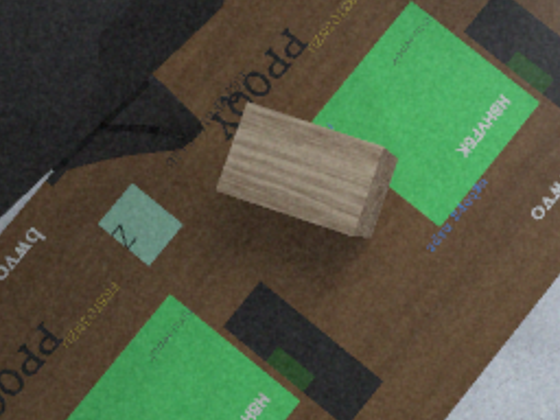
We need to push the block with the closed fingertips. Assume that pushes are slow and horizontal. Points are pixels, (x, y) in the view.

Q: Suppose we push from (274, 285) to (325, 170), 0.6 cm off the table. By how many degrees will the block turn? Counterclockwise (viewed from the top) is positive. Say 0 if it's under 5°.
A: 0
